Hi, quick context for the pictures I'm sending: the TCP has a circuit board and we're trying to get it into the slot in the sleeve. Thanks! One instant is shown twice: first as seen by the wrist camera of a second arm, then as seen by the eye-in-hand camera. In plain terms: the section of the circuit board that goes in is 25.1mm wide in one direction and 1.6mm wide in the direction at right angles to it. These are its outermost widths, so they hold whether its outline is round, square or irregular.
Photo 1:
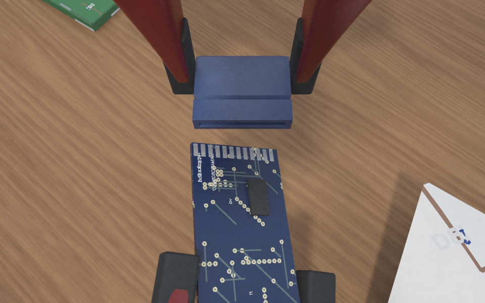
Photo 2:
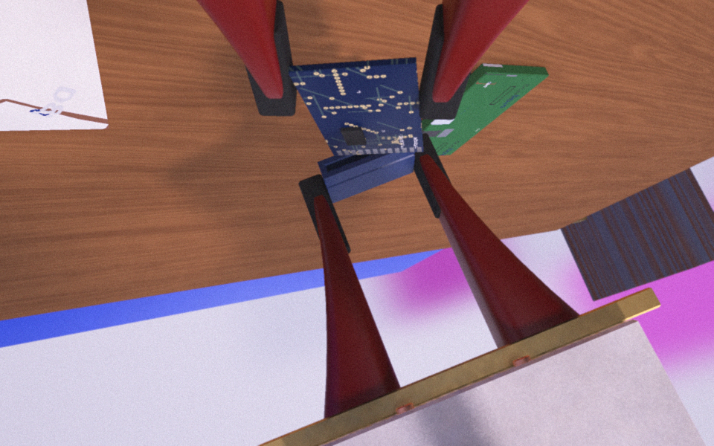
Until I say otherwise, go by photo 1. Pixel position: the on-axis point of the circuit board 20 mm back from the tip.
(242, 217)

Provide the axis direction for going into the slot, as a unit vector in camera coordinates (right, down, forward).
[0.00, -0.92, 0.39]

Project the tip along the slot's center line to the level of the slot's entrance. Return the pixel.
(235, 116)

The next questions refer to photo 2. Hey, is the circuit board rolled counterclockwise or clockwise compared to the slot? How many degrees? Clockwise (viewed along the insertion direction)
22° clockwise

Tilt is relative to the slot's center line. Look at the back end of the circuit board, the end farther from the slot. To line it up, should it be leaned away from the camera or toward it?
Away

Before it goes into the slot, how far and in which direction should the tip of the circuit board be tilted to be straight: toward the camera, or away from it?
4° toward the camera

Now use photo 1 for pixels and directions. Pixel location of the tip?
(234, 146)

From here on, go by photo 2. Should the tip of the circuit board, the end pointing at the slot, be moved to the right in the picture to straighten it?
No

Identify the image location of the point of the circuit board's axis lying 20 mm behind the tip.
(369, 122)

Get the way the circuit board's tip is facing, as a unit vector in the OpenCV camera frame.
[0.15, 0.22, 0.96]

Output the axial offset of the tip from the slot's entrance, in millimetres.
9.4

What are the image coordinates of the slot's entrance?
(366, 152)

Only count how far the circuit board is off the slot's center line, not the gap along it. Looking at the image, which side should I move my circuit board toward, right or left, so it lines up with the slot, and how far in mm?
Left, 3.4 mm

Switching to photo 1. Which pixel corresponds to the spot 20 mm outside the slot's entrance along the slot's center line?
(242, 189)

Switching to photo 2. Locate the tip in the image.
(378, 151)

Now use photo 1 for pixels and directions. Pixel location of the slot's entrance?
(242, 124)

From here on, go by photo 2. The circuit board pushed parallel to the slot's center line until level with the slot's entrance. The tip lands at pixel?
(379, 164)

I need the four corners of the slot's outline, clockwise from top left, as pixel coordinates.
(325, 165), (404, 134), (407, 140), (327, 170)

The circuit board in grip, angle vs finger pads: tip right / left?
Right

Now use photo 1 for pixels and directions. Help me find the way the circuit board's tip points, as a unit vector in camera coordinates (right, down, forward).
[-0.10, -0.90, 0.42]

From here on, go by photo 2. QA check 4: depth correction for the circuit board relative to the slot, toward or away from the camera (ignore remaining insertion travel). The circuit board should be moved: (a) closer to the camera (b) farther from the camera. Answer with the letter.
b

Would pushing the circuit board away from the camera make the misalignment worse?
No

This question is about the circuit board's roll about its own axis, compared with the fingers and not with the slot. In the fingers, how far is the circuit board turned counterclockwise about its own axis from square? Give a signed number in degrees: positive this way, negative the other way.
1
